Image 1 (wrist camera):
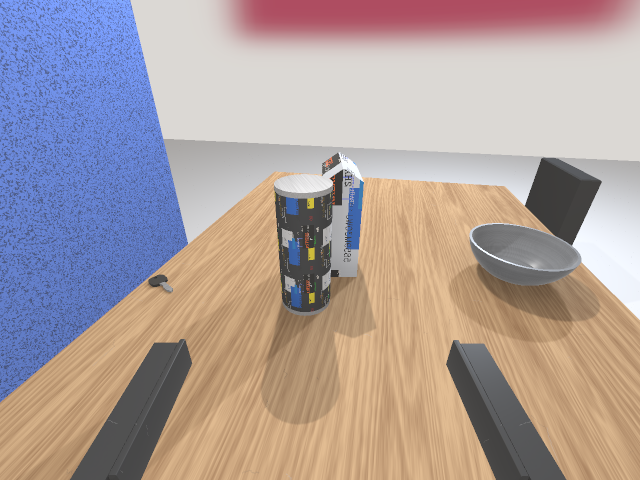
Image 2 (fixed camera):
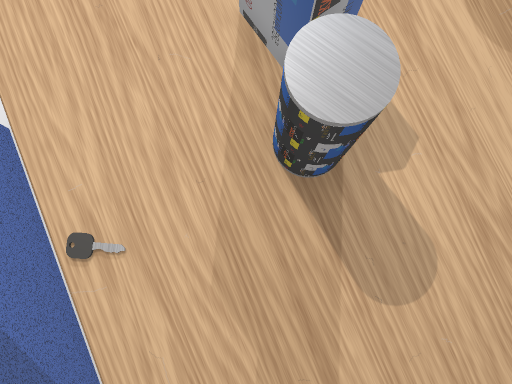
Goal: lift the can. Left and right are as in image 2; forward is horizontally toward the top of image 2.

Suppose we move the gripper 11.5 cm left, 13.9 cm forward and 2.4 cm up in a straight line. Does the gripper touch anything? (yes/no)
no
